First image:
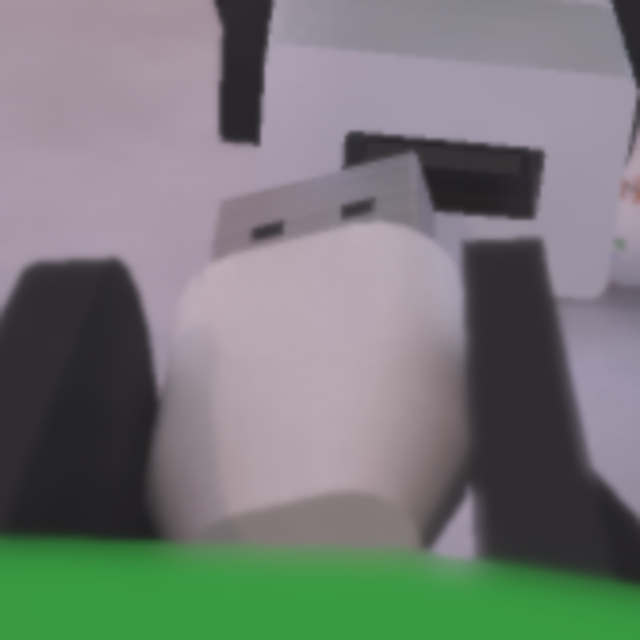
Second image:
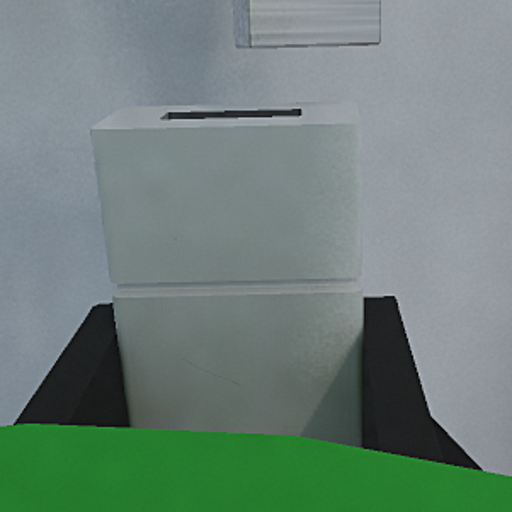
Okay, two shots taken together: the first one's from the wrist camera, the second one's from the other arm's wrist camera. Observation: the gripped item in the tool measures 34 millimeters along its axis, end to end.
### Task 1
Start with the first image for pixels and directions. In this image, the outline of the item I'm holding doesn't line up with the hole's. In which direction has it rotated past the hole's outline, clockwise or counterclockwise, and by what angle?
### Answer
Counterclockwise, 21.2°.

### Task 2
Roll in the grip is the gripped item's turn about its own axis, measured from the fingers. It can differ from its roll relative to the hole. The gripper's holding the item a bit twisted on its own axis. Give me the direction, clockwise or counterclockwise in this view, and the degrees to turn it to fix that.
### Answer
Clockwise, 12.4°

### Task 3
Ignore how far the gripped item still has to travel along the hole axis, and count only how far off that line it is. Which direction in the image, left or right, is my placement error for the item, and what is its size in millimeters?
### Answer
Left, 7 mm

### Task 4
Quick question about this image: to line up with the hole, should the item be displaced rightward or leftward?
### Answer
It should be displaced rightward.

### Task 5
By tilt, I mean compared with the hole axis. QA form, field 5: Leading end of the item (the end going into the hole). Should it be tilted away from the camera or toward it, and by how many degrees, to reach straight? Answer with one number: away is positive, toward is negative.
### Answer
2.5°

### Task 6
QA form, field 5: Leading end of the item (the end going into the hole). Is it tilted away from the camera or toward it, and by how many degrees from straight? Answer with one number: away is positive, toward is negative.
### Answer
-2.5°

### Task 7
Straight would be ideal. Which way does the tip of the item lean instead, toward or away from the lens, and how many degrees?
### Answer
Toward the lens, 2.5°
